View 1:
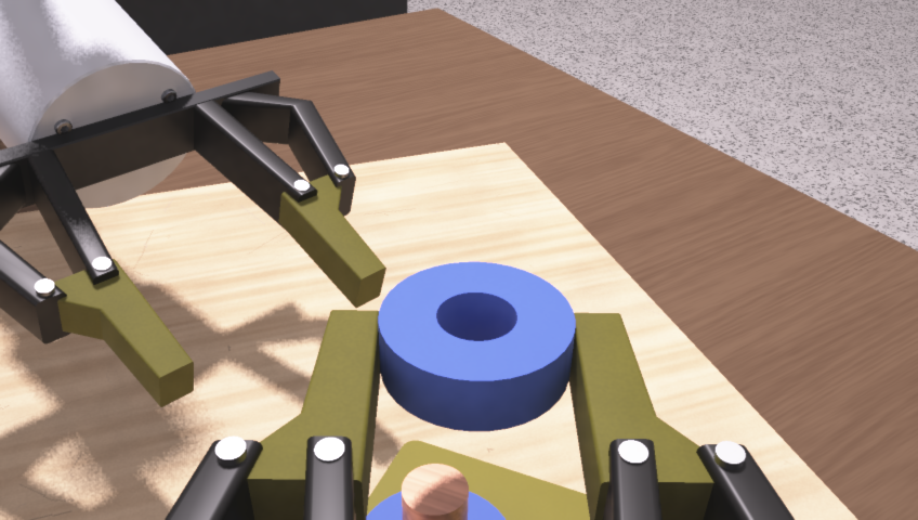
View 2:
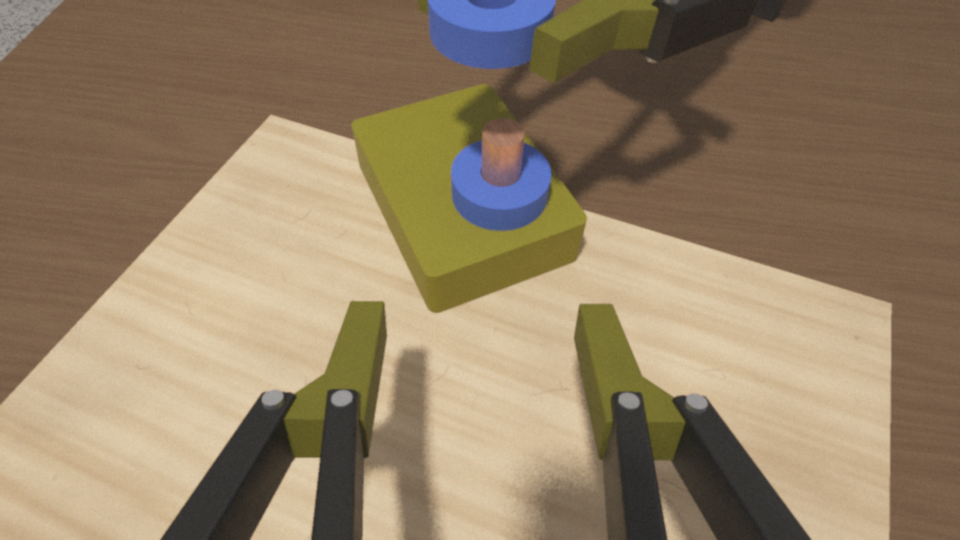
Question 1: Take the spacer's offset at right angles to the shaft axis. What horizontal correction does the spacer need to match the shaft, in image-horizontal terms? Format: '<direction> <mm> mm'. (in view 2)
right 5.7 mm

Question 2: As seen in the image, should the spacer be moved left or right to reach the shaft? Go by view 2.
Right

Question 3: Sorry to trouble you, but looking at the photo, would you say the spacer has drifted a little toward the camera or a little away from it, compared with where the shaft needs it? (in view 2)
away

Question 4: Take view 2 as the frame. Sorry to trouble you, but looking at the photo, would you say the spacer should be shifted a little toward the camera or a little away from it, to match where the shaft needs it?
toward

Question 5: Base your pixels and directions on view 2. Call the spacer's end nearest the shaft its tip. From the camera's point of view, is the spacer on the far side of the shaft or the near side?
The far side
